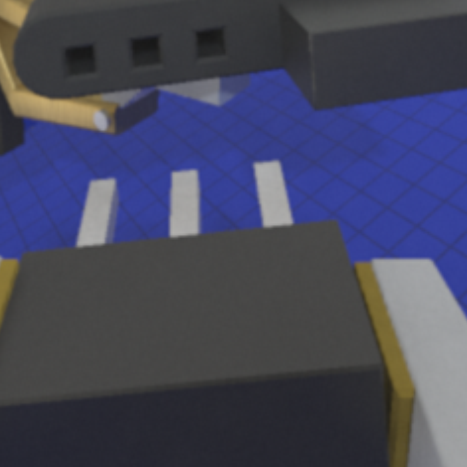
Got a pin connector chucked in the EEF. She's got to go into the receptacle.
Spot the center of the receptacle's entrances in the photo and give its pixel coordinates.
(146, 53)
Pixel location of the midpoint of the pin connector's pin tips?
(186, 182)
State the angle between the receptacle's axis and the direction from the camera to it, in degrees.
20°
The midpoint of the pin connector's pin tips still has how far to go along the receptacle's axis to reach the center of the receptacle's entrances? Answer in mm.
25.7 mm
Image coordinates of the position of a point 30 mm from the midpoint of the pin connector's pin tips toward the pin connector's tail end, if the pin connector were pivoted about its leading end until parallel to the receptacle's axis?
(221, 339)
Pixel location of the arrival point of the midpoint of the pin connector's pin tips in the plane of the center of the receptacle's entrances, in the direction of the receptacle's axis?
(169, 108)
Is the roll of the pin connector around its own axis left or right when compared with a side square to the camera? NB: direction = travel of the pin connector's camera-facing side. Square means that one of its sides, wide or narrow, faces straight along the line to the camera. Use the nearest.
left
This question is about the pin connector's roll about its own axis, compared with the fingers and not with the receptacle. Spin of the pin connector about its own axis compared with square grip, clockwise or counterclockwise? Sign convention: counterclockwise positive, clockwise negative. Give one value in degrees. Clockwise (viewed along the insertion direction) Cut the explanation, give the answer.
7
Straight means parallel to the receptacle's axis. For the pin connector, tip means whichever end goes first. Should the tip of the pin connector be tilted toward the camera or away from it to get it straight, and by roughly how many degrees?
Away from the camera, 6°
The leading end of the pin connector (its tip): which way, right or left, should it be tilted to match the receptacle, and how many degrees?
Left, 8°
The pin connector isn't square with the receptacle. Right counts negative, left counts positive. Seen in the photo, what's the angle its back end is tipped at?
8°
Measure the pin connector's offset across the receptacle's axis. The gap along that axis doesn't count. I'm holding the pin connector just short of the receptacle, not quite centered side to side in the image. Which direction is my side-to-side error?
Rightward.
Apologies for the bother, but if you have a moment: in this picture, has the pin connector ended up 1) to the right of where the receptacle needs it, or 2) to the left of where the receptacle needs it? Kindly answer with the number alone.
1
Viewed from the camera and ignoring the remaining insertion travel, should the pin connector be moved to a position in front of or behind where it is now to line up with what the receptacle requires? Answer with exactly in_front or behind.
in_front
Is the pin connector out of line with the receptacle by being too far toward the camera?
No
